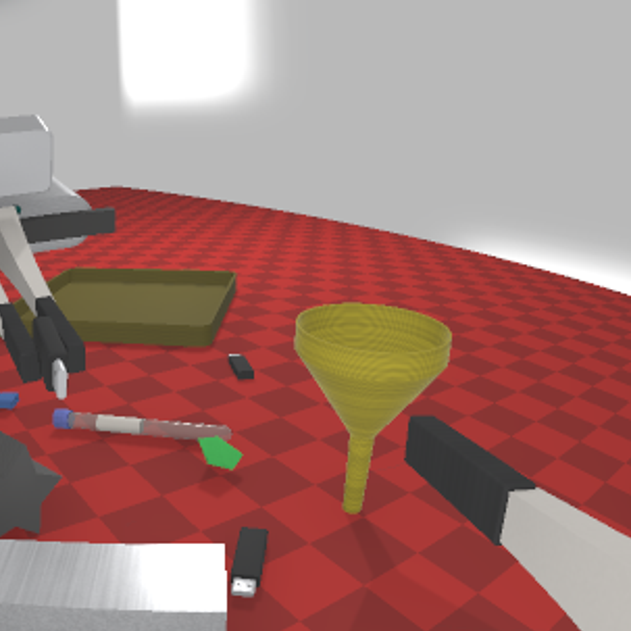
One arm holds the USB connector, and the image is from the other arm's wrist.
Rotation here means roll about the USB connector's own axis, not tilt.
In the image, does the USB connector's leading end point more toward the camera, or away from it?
toward
